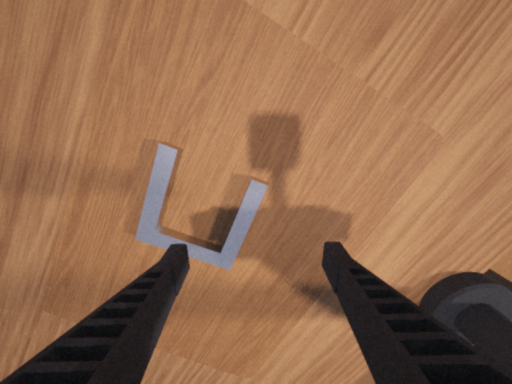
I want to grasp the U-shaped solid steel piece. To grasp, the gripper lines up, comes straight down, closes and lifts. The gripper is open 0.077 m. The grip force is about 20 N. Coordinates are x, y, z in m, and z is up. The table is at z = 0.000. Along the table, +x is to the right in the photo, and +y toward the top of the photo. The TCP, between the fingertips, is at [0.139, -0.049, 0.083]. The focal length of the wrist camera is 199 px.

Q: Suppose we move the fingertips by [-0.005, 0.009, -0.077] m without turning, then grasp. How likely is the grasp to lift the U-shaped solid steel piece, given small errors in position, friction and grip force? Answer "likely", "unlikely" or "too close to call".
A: too close to call

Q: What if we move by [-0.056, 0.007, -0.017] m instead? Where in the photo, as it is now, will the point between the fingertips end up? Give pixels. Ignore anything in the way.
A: [169, 230]

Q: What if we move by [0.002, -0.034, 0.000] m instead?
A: [259, 301]

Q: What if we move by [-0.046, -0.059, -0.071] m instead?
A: [209, 261]

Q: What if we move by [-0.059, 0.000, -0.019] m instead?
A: [166, 237]
